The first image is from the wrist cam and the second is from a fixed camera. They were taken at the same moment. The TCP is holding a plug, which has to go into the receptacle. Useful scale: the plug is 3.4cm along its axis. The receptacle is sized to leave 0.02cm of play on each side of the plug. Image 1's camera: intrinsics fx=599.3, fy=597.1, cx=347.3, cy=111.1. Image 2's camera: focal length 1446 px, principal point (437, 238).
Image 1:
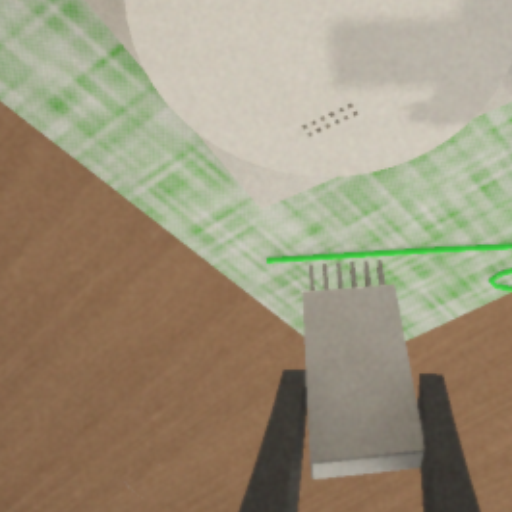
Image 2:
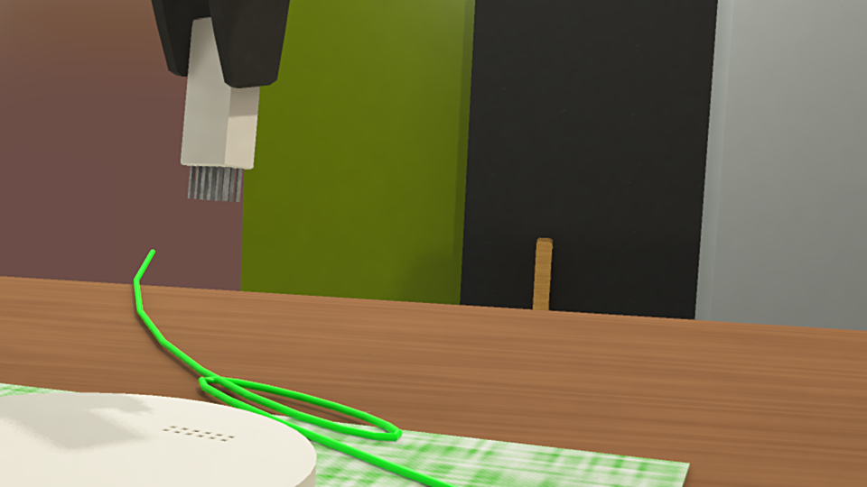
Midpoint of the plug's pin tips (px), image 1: (345, 267)
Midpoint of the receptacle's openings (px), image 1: (329, 120)
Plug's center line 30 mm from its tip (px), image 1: (364, 436)
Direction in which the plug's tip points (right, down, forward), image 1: [-0.10, -0.64, 0.76]
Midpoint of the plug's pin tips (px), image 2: (213, 200)
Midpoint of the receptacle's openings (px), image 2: (198, 433)
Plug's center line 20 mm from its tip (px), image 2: (222, 93)
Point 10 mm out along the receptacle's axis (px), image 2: (199, 381)
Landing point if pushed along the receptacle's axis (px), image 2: (206, 427)
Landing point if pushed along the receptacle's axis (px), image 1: (341, 132)
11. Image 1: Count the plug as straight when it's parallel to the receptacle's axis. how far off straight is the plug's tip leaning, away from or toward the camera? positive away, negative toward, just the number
-6°
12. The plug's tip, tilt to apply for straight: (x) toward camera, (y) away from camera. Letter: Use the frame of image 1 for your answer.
y
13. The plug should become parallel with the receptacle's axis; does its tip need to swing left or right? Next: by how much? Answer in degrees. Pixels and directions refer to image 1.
Right, 4°
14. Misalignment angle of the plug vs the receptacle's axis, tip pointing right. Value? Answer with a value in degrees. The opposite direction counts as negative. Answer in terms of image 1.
-4
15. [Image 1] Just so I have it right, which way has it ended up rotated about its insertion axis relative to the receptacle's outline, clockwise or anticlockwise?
Clockwise
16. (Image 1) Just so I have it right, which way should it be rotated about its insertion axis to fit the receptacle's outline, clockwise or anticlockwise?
Anticlockwise
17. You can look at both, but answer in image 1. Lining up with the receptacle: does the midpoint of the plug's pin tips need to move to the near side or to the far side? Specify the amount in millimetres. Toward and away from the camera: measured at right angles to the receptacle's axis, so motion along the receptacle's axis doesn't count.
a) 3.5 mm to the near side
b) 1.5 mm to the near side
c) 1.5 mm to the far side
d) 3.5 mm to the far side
a
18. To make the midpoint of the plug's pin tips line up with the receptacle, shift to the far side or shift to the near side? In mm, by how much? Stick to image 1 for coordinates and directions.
Near side, 3.5 mm
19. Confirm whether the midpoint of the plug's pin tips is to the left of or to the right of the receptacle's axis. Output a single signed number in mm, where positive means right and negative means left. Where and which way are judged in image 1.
3.0
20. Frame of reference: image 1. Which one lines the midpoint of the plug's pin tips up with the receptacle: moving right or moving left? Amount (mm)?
Left, 3.0 mm
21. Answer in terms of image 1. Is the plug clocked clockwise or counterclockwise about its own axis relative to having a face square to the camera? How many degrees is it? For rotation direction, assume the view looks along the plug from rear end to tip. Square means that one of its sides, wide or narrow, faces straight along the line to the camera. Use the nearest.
Clockwise, 4°
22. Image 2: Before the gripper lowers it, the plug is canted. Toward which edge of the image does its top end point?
Right
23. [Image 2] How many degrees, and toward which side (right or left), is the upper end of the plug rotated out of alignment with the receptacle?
3° to the right
